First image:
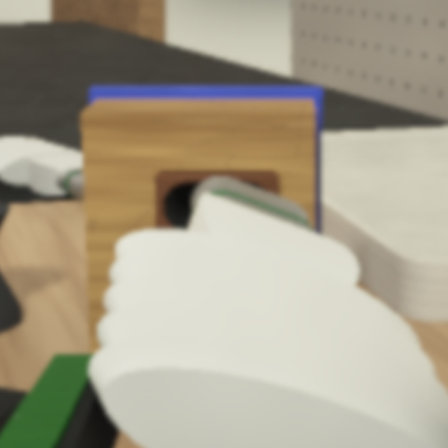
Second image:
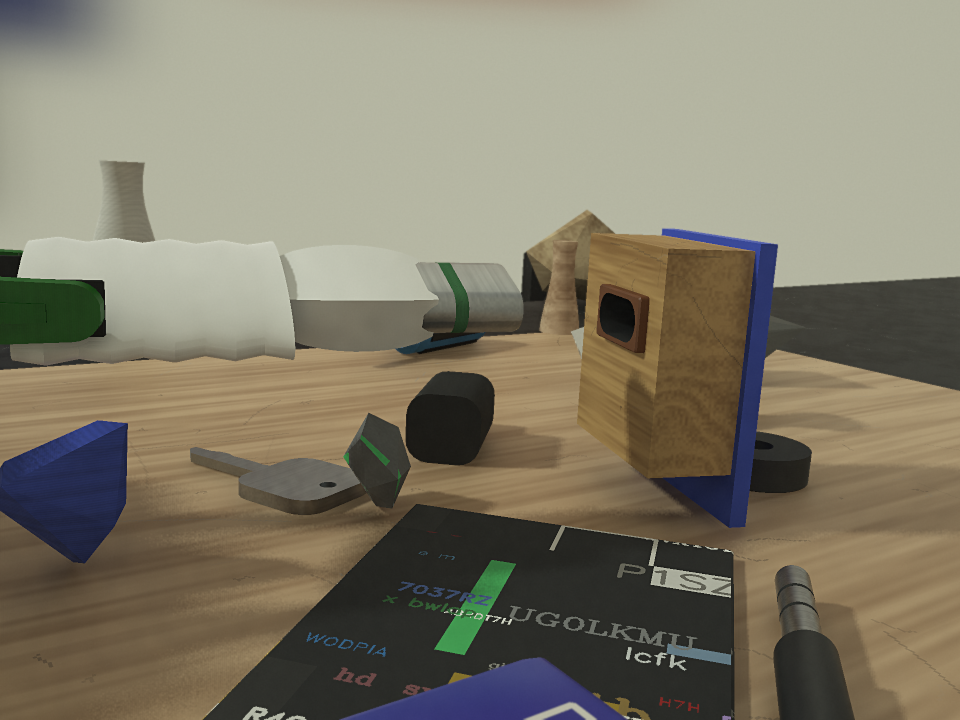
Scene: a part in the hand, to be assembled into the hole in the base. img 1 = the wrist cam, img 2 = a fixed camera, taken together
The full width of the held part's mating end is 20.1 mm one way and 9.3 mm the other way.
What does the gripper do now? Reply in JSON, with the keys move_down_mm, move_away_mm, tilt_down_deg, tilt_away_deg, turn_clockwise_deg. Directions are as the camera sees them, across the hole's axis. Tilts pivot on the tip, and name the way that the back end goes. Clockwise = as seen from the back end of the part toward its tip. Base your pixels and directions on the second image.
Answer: {"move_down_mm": 4.2, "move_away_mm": 8.1, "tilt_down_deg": -1, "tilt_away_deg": 5, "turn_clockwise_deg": -22}

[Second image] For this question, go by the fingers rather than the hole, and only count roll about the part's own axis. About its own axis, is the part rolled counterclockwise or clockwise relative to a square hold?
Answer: clockwise
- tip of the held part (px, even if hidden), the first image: (250, 214)
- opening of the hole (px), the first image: (217, 207)
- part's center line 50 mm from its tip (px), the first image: (271, 306)
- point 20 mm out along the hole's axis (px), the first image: (209, 232)
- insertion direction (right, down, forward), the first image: [0.00, -0.21, 0.98]
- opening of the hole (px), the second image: (616, 316)
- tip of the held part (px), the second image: (507, 296)
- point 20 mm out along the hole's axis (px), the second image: (534, 316)
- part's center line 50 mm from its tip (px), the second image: (271, 296)
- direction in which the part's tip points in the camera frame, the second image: [0.94, -0.02, 0.34]
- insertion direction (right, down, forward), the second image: [0.97, 0.00, 0.26]
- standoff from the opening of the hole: 29 mm
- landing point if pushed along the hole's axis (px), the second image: (631, 298)
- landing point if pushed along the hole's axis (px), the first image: (255, 179)
